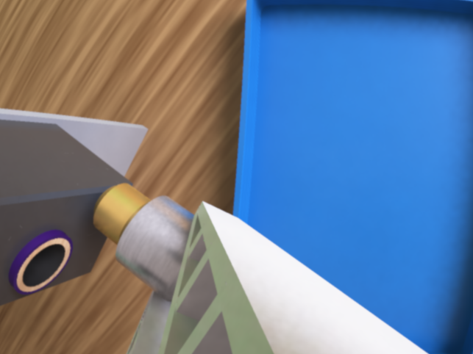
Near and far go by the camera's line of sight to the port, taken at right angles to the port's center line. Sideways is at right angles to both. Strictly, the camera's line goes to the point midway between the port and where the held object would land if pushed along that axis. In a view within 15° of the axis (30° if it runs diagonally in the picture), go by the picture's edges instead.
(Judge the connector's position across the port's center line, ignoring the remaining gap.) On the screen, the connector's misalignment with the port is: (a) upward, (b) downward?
(a) upward
